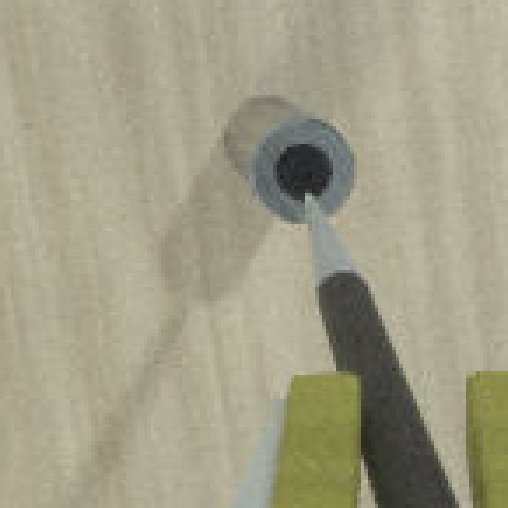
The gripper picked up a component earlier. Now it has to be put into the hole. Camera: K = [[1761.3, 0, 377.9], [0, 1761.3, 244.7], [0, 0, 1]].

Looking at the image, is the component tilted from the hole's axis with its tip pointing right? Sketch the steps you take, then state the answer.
Tip at (308, 196)
50 mm back along its center line: (343, 295)
If it were straight, that would be at (365, 254)
The difference has a component of 21.9 px left
At about 10.24 px/mm, that's 21.9 / 10.24 = 2.1 mm
Its back end leans asin(2.1 / 50) = 2° that way, so its tip points right
So: yes
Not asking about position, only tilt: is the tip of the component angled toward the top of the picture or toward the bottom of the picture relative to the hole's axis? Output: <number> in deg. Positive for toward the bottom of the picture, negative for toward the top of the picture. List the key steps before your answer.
Tip at (308, 196)
50 mm back along its center line: (343, 295)
If it were straight, that would be at (365, 254)
The difference has a component of 40.1 px toward the bottom of the picture
At about 10.2 px/mm, that's 40.1 / 10.2 = 3.9 mm
Its back end leans asin(3.9 / 50) = 4° that way, so its tip points toward the top of the picture
So: -4
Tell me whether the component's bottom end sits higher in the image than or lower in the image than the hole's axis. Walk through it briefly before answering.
Tip at (308, 196), hole at (303, 172)
Gap along the axis ≈ 6.2 mm
Pushed straight in, it lands at (303, 191)
Its miss has a component of 19.3 px toward the bottom of the picture
Scale that way ≈ 7.79 px/mm
Offset = 19.3 / 7.79 = 2.5 mm
So: lower
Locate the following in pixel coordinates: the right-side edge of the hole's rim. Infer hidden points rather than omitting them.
(332, 171)
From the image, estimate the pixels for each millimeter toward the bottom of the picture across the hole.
7.8
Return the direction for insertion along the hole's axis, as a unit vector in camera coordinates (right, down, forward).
[-0.15, -0.14, 0.98]
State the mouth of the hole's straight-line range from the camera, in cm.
22.5 cm
